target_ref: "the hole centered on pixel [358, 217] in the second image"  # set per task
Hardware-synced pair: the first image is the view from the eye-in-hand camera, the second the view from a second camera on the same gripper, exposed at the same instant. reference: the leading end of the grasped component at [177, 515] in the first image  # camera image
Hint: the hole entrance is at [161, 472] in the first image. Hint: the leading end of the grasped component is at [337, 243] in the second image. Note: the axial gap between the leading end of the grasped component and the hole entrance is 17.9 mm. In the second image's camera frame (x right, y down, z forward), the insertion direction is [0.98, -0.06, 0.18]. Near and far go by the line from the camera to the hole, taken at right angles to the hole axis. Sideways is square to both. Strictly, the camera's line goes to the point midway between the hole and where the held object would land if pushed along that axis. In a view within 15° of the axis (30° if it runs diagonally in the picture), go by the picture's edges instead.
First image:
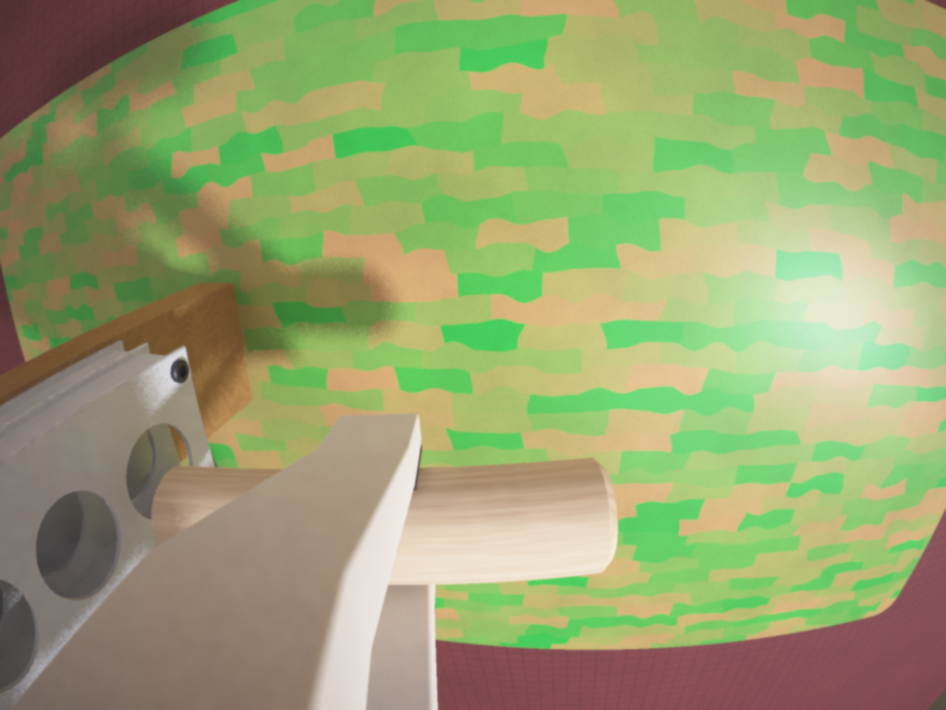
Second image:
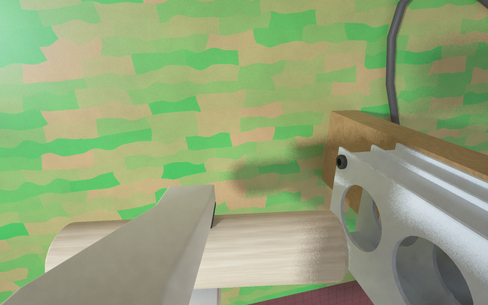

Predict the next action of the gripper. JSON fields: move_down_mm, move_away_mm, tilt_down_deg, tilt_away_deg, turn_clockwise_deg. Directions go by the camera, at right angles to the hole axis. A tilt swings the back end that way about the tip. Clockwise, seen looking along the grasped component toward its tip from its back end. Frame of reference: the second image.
{"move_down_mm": -8.9, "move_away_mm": 10.4, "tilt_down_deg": 4, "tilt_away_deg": -10, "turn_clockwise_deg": 0}

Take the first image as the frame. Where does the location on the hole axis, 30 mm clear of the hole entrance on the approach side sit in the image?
[241, 494]

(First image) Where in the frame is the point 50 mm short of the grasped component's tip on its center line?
[366, 526]

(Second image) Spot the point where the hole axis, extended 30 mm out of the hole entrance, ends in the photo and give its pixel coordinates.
[293, 225]

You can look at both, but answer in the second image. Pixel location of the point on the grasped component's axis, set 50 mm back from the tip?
[203, 250]

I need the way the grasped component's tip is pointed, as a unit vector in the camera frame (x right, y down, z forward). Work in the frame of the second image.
[1.00, -0.05, -0.01]

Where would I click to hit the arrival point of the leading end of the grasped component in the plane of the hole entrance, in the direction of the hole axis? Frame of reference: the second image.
[379, 238]

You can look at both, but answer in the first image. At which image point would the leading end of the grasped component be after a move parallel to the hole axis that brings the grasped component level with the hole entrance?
[131, 499]

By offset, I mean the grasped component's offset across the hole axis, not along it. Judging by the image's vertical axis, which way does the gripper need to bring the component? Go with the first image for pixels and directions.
Up
